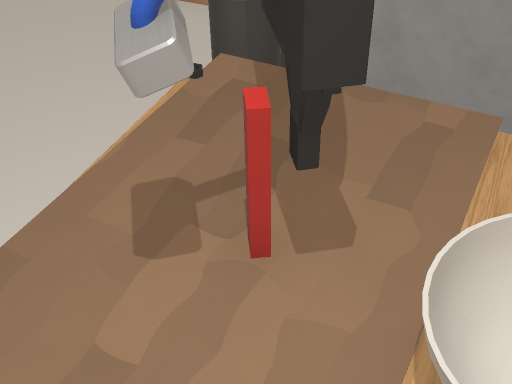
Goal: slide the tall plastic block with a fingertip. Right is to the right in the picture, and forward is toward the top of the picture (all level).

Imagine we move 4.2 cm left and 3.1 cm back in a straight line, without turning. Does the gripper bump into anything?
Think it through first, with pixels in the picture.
Path of the gripper's tip: (303, 159) to (237, 190)
Height above the table: 7.2 cm to 7.2 cm
After 1.8 cm, a finger hits the tall plastic block at (265, 86).
Answer: Yes
